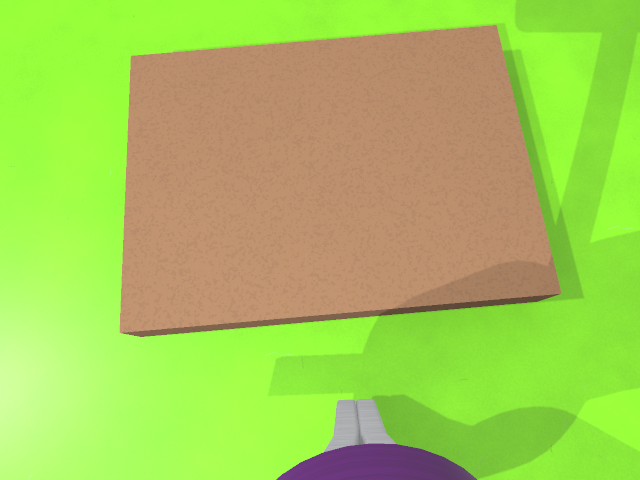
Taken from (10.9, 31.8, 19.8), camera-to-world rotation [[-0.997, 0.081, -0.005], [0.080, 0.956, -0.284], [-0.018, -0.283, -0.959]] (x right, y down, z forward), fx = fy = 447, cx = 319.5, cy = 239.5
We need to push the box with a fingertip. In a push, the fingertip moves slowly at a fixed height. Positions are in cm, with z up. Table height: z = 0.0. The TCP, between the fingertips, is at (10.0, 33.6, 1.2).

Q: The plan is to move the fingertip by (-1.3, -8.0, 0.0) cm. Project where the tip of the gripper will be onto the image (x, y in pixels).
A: (367, 222)

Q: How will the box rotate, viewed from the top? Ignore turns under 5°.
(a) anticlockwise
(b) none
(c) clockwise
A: a

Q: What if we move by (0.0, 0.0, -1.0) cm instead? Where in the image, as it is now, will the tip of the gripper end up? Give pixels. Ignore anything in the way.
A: (354, 418)

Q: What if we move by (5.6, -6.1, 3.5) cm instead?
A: (183, 257)

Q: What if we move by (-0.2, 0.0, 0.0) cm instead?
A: (360, 420)
